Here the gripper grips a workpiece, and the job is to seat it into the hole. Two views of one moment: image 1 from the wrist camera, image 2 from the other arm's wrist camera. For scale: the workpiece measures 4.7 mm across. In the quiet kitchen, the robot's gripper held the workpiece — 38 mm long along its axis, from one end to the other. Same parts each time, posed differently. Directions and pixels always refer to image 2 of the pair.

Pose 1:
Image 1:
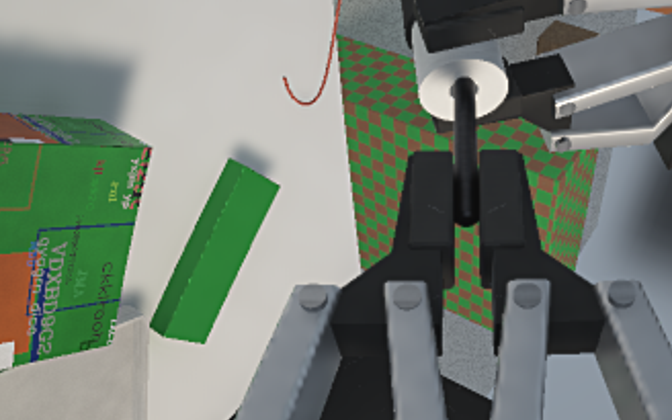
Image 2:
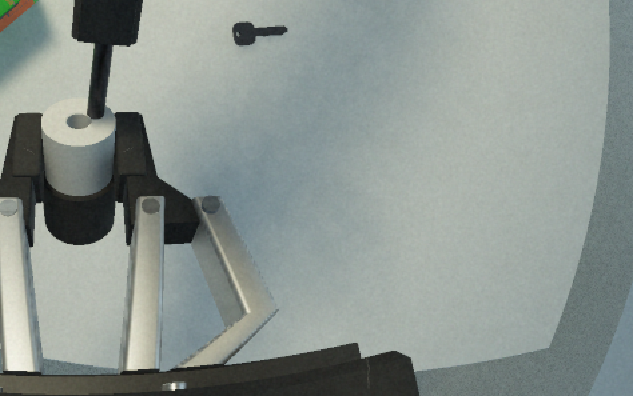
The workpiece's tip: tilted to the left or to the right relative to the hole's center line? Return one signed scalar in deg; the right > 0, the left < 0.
-5
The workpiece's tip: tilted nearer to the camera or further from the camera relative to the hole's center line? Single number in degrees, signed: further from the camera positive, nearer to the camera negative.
-7

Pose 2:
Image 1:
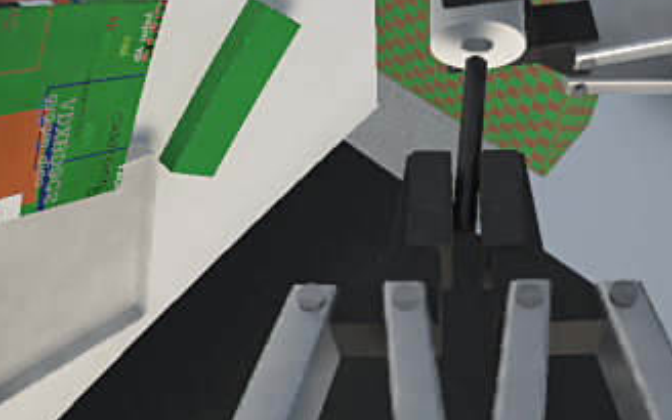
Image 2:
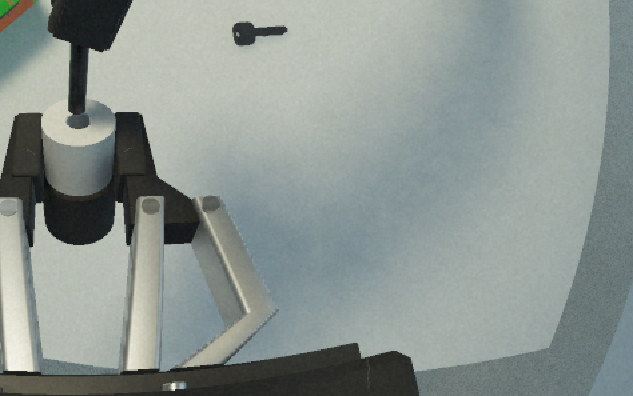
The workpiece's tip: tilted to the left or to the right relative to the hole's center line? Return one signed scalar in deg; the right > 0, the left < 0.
-3
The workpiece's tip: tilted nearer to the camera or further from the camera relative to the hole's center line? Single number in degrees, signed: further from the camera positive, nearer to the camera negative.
-5
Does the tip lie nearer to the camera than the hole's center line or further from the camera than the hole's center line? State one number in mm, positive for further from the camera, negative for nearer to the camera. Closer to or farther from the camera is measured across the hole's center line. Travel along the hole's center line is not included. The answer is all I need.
+0.4

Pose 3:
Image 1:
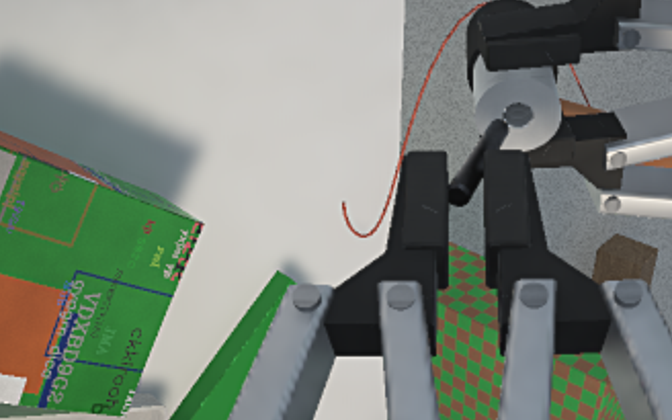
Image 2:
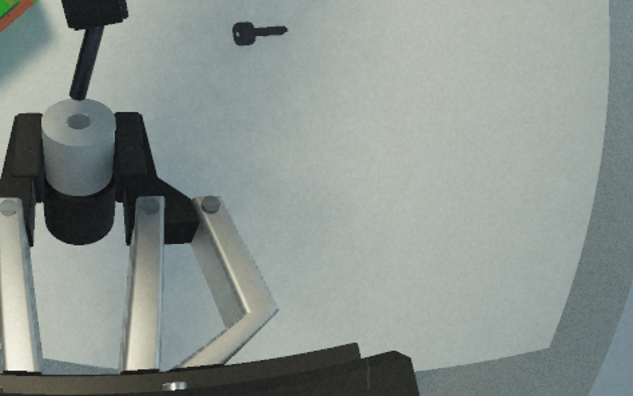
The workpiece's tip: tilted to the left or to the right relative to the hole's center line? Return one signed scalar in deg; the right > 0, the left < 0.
-14
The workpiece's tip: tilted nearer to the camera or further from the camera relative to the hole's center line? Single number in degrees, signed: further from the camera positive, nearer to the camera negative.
-15
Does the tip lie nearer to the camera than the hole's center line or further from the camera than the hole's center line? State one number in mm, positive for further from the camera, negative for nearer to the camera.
+4.5

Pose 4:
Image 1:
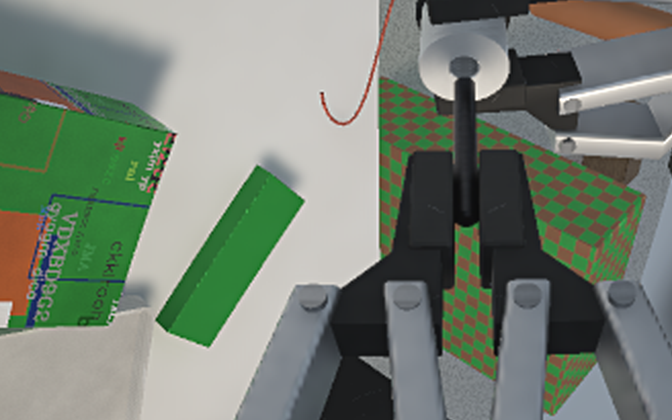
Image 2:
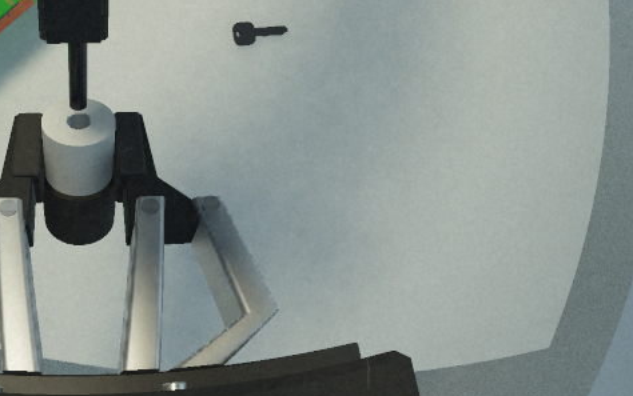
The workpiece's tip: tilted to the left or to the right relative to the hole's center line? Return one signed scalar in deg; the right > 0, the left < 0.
0
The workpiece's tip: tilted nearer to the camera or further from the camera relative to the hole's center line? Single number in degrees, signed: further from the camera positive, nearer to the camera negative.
0
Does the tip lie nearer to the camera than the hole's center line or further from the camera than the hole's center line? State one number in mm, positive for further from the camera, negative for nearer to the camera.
0.0

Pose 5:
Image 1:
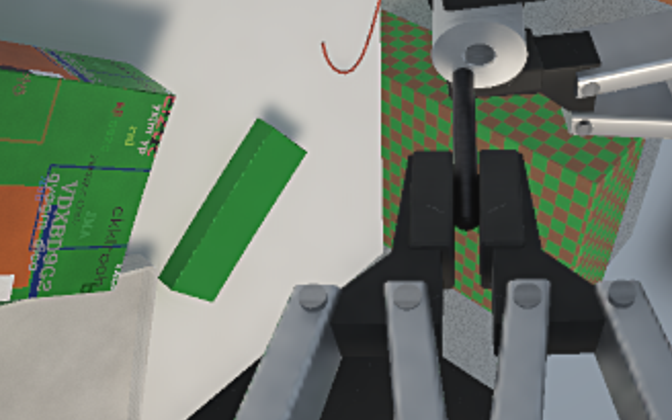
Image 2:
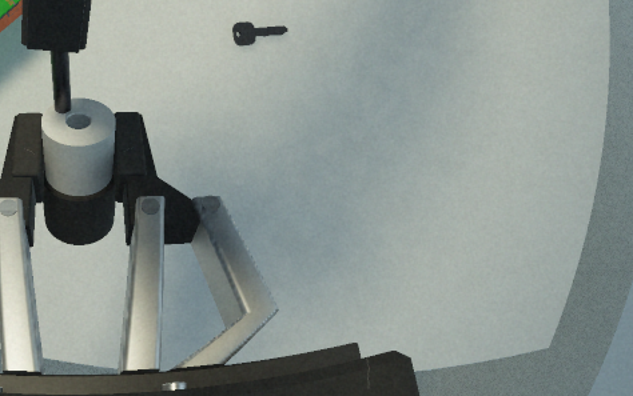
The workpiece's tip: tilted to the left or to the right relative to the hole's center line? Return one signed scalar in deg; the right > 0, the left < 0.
+1
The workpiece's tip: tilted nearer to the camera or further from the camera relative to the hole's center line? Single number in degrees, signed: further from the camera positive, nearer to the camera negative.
0
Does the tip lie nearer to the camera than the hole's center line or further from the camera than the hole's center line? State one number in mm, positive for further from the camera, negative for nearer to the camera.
+3.7

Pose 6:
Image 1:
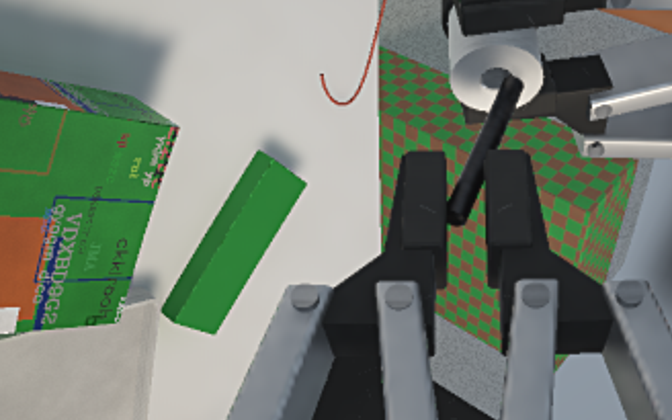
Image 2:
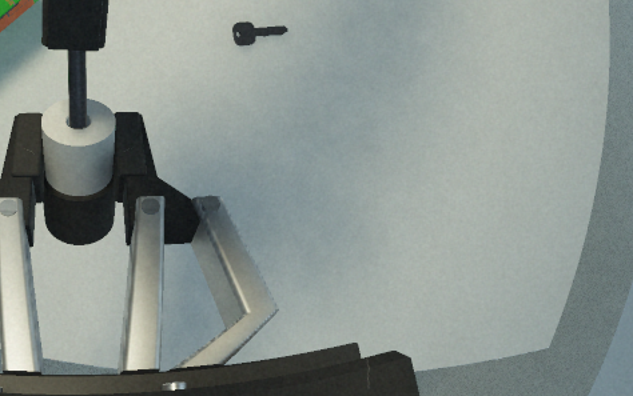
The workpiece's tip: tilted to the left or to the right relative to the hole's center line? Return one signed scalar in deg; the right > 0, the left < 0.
0
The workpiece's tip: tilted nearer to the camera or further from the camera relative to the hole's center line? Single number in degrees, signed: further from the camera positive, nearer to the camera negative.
-22
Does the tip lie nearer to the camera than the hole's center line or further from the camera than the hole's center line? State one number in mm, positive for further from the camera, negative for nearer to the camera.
-3.7
